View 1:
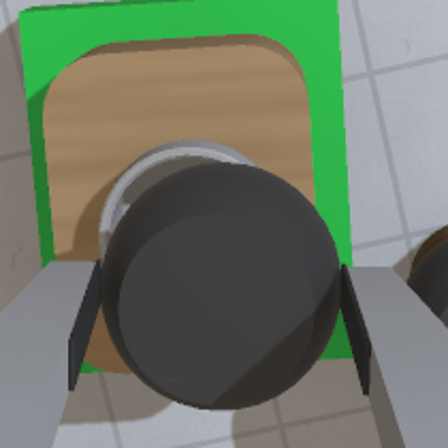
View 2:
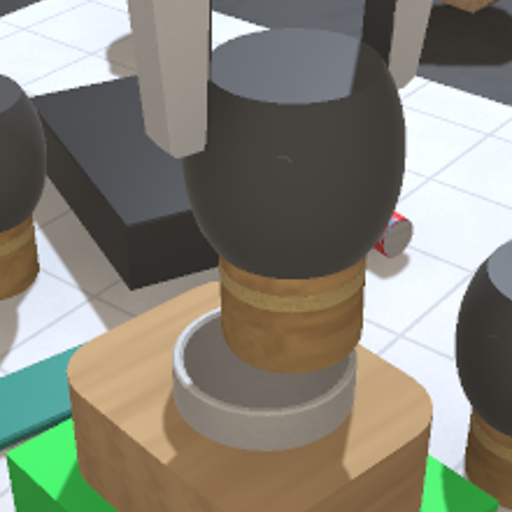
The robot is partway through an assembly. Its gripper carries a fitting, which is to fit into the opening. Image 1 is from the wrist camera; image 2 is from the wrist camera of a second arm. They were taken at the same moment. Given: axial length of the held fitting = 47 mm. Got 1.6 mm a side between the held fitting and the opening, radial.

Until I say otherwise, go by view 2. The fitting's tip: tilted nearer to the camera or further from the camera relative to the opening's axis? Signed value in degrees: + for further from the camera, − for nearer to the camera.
0
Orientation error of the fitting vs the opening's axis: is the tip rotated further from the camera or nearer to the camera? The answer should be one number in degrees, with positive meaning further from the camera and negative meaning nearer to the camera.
0
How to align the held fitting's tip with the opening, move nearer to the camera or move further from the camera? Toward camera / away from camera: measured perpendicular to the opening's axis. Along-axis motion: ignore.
Nearer
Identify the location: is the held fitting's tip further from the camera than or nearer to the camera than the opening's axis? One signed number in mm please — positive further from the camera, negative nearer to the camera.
5
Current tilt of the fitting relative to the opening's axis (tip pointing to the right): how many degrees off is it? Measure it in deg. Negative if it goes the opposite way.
1
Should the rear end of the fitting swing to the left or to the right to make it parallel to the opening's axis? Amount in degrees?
1 degree right
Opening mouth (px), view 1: x=190, y=238
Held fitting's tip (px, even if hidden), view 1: x=231, y=232
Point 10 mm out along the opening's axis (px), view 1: x=186, y=253
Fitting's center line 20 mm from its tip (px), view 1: x=226, y=261
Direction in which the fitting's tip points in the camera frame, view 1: [0.04, -0.16, 0.99]
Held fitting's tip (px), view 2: x=291, y=332
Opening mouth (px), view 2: x=264, y=353
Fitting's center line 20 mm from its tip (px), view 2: x=292, y=228
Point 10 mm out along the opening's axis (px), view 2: x=265, y=302
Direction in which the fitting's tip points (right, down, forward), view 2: [0.01, 0.79, 0.61]
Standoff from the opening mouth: 0 mm
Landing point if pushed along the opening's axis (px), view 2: x=291, y=334
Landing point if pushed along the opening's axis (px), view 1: x=231, y=231
